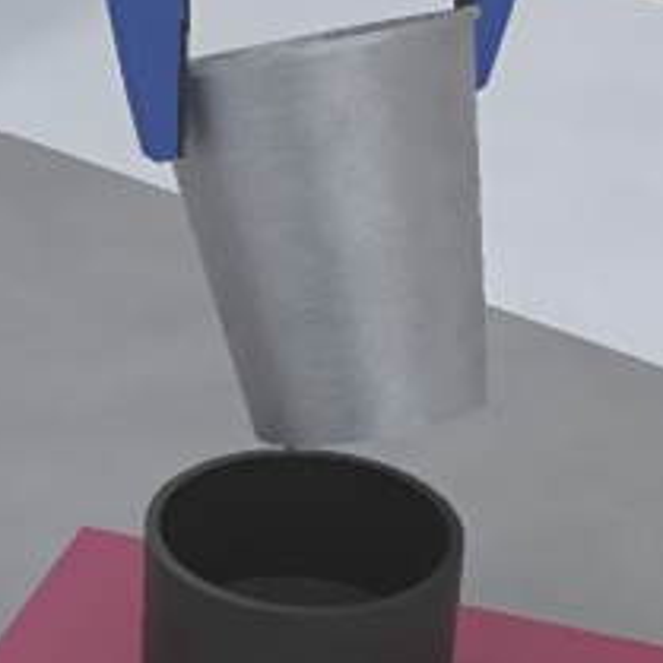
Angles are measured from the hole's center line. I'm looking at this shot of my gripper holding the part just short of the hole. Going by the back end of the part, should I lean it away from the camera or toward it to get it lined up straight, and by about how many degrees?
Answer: Toward the camera, 17°

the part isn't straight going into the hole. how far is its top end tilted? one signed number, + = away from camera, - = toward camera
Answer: +17°

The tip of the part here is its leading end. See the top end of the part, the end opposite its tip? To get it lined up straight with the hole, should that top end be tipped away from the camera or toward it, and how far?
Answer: Toward the camera, 17 degrees.

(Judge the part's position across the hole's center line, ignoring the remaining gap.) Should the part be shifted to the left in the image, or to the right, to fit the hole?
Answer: It should be shifted to the left.

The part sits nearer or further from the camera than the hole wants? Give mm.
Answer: Further, 18 mm.

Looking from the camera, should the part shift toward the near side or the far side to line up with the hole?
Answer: Near side

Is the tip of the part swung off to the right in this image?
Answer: Yes.
